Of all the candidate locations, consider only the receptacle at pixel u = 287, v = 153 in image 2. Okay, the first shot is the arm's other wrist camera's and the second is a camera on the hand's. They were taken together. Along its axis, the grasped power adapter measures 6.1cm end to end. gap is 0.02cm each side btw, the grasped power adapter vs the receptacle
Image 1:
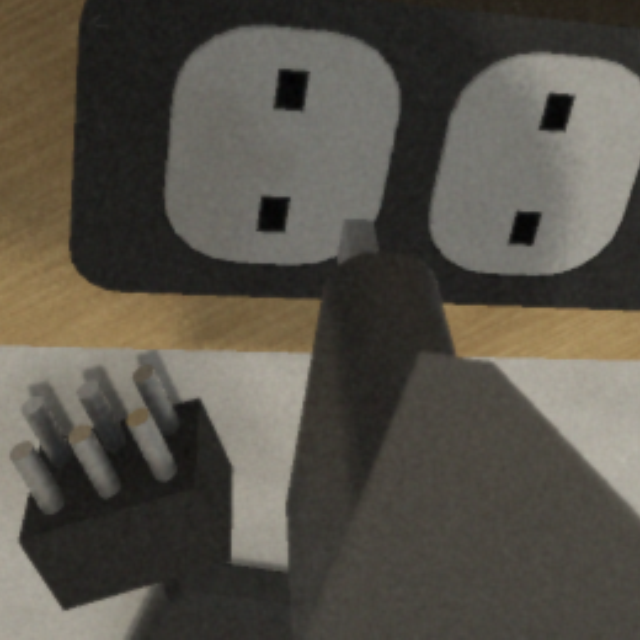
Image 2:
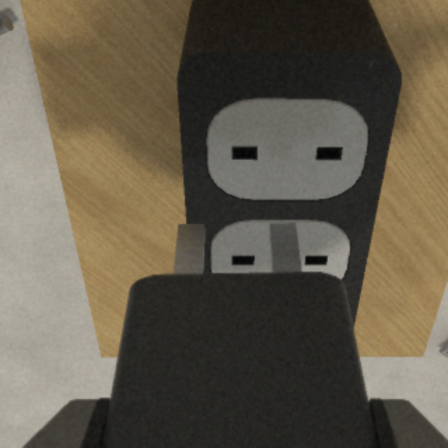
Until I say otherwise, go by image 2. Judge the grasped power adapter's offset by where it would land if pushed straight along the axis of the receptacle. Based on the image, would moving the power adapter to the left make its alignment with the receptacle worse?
Yes

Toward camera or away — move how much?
8.8 mm toward the camera.

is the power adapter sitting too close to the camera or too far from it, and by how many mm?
too far from the camera, 8.8 mm

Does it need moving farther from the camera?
No.
